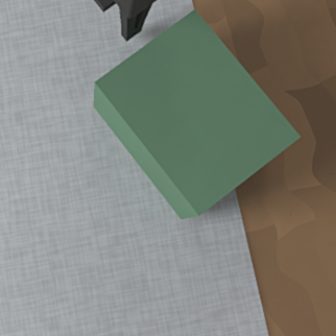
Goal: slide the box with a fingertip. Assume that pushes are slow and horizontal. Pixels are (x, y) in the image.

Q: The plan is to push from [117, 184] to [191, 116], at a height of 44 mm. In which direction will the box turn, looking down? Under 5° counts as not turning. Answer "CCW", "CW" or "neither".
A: neither
